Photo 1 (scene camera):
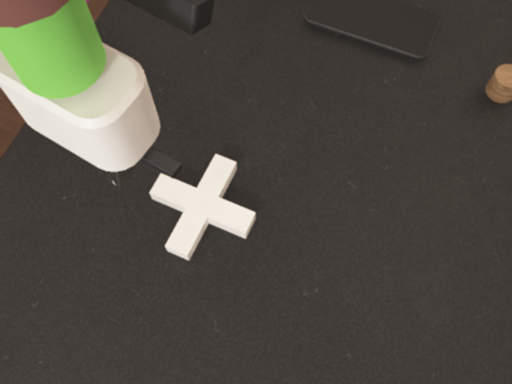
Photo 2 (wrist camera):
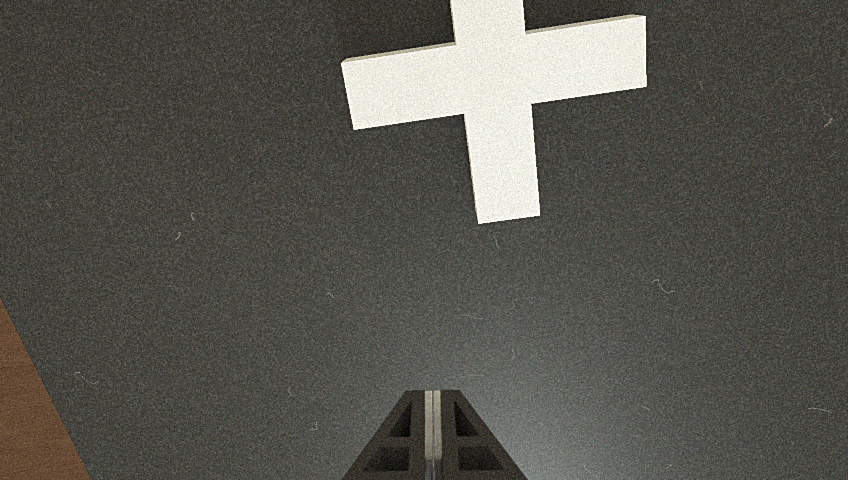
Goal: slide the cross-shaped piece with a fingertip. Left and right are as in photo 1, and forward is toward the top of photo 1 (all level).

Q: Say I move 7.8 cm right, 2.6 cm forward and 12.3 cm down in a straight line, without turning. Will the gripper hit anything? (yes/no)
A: no
